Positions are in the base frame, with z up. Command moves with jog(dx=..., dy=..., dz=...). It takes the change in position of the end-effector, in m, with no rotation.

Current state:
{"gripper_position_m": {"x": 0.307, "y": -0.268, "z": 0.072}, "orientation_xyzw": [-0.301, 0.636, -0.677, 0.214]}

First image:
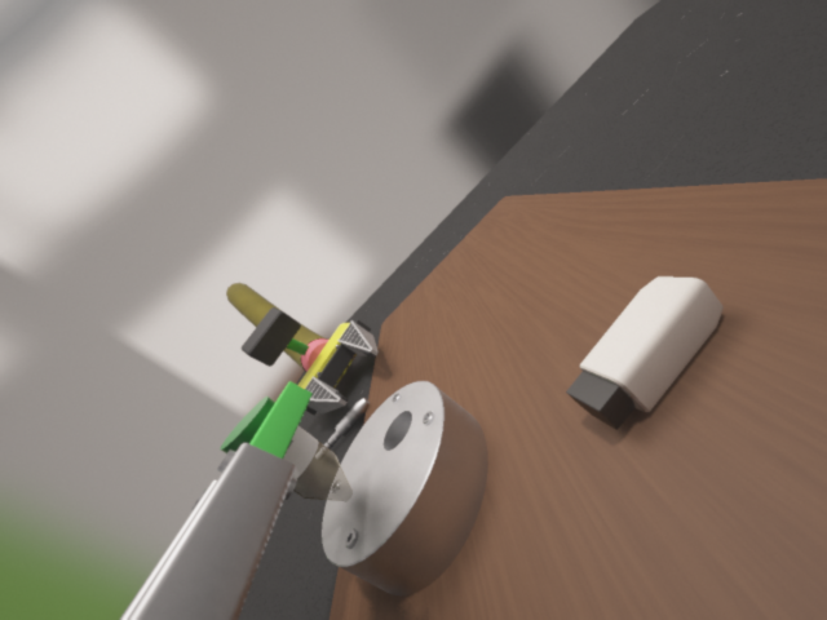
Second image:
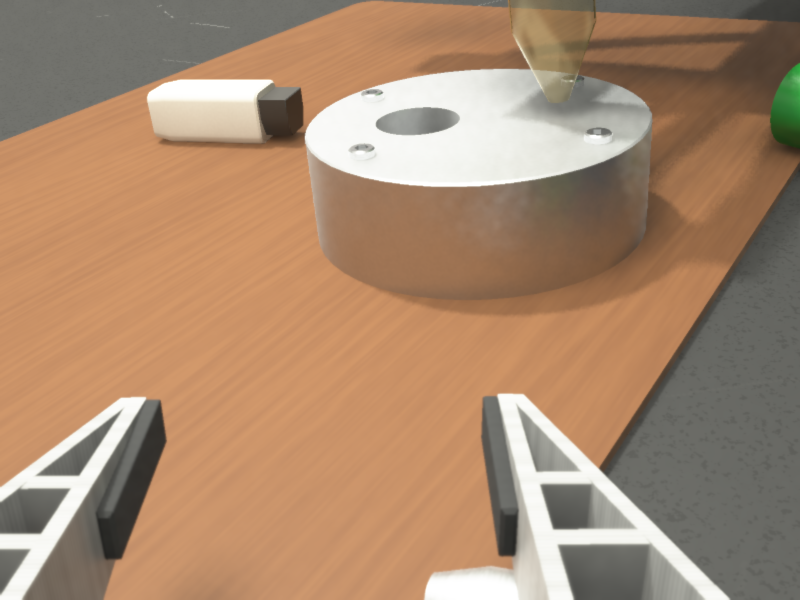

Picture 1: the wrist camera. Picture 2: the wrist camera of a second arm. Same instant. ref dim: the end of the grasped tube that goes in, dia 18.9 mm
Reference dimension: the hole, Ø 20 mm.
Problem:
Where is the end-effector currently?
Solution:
{"x": 0.307, "y": -0.268, "z": 0.072}
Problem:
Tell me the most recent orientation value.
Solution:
[-0.301, 0.636, -0.677, 0.214]
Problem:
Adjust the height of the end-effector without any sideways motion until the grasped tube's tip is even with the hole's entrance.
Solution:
jog(dx=0.000, dy=0.000, dz=-0.002)
